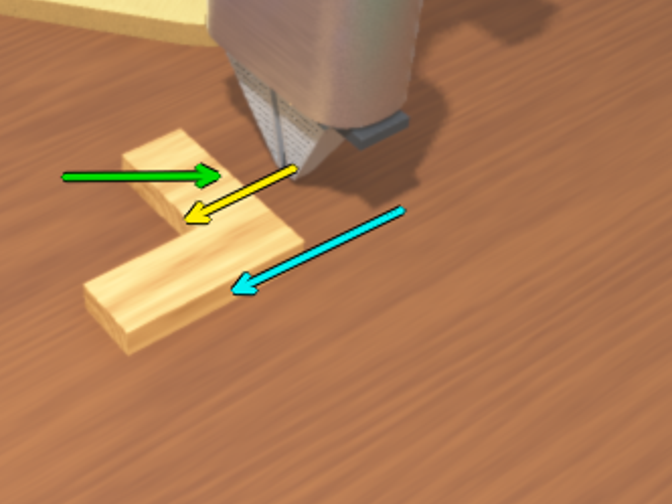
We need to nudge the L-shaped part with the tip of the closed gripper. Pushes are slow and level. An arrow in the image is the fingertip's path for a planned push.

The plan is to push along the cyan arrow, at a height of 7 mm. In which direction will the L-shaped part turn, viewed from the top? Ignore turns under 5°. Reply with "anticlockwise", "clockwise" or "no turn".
clockwise
